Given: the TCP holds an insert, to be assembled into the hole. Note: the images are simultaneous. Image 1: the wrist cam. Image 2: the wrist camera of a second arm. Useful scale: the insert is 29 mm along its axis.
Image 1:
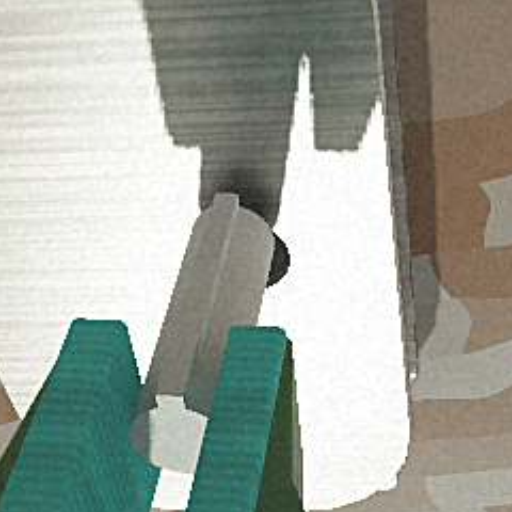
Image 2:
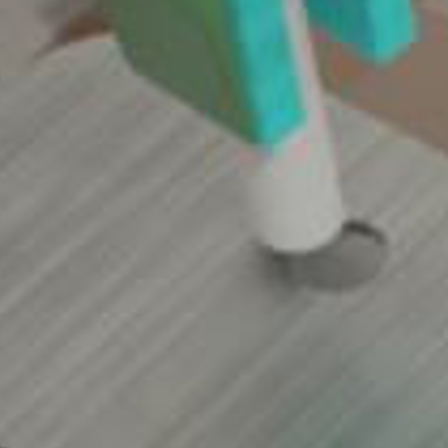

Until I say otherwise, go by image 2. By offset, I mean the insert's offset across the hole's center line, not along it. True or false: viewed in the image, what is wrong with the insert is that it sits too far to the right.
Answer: False
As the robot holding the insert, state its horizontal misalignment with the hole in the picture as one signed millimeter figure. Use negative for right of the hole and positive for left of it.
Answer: +3.3 mm
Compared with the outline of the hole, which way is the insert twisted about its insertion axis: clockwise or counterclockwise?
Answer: It's twisted clockwise.
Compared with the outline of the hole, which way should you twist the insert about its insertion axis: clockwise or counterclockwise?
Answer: Twist it counterclockwise.
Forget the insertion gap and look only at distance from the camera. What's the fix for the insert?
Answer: Move it toward the camera.
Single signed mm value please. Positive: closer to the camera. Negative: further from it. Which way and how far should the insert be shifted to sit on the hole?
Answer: 3.4
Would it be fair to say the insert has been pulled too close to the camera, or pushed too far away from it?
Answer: pushed
